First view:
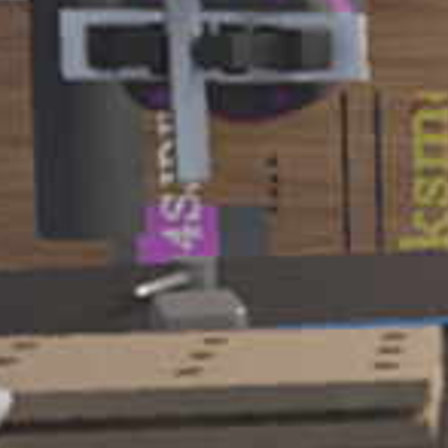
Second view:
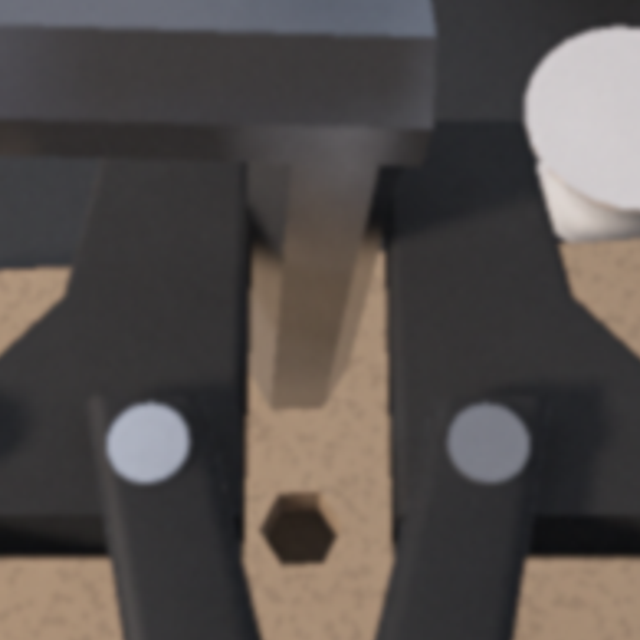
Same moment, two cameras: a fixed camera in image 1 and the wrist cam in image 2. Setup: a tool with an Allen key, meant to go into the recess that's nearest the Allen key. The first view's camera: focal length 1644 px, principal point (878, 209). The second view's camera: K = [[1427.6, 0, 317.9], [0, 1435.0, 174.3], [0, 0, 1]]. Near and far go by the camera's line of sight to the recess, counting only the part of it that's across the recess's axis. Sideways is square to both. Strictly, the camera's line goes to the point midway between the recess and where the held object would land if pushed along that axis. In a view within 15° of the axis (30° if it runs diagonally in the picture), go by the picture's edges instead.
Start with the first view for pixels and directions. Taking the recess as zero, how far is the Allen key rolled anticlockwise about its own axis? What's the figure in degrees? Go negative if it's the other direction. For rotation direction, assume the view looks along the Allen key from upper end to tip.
-3
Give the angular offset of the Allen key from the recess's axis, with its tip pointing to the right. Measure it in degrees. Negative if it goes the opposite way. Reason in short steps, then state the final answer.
Tip at (191, 181)
30 mm back along its center line: (185, 72)
If it were straight, that would be at (187, 72)
The difference has a component of 2.7 px to the left
At about 3.94 px/mm, that's 2.7 / 3.94 = 0.7 mm
Its upper end leans asin(0.7 / 30) = 1° that way, so its tip points to the right
Answer: 1
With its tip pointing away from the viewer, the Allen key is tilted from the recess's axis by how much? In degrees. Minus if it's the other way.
-8
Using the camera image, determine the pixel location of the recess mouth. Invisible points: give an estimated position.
(198, 355)
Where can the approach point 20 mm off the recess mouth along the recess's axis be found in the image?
(196, 285)
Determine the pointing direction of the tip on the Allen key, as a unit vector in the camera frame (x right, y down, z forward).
[0.05, 1.00, 0.02]
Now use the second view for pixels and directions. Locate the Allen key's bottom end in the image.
(296, 366)
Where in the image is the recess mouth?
(300, 528)
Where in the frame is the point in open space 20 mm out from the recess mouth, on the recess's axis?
(299, 474)
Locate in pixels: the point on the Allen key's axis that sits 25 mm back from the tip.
(309, 275)
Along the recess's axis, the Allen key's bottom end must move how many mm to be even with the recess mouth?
49.4 mm
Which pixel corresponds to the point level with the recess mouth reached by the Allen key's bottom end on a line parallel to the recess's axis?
(302, 526)
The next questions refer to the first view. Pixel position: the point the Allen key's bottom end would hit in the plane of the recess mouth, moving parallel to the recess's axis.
(198, 356)
